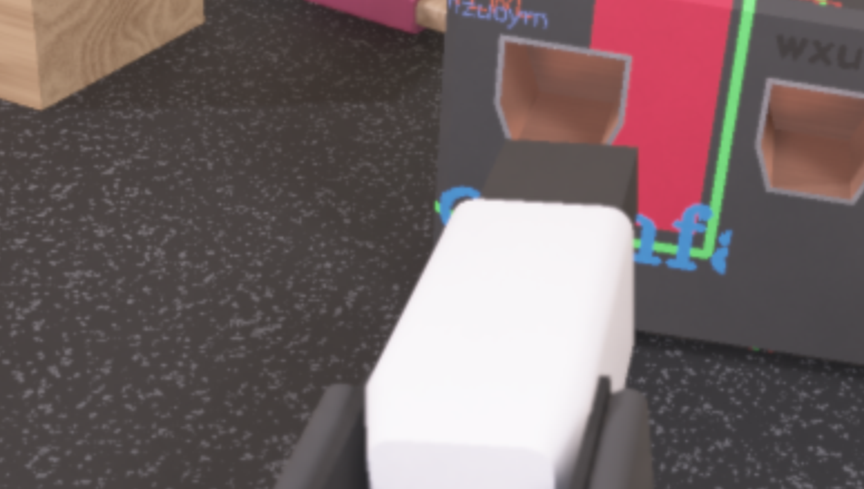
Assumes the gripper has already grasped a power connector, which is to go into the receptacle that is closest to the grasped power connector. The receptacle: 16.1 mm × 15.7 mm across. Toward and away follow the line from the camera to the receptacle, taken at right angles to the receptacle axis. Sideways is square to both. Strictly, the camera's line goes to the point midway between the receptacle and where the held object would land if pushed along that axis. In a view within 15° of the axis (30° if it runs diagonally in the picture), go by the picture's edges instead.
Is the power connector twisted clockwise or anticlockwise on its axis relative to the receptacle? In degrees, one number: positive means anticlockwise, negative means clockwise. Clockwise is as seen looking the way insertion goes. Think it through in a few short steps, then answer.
Across its tip, its midline runs from (509,193) to (638,200)
Matched to the receptacle, that would run from (509,187) to (638,207)
So it's rolled about 7° anticlockwise
Answer: 7
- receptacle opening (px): (560,102)
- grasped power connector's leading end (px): (574,197)
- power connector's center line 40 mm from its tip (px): (495,426)
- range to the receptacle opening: 17.5 cm
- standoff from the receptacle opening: 23.5 mm
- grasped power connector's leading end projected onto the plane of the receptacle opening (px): (604,107)
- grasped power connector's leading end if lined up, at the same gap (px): (523,191)
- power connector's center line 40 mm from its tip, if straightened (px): (495,426)
